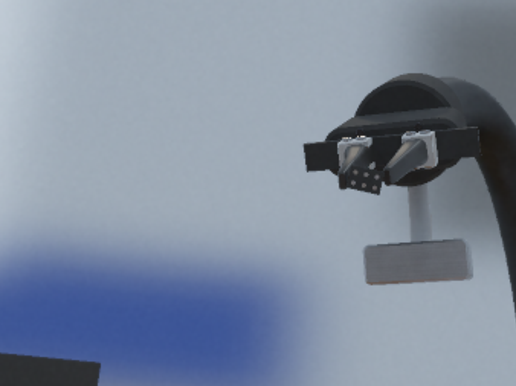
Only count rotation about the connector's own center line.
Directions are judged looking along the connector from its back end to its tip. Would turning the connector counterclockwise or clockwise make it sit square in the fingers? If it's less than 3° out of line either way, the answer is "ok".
Clockwise
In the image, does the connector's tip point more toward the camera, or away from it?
Toward
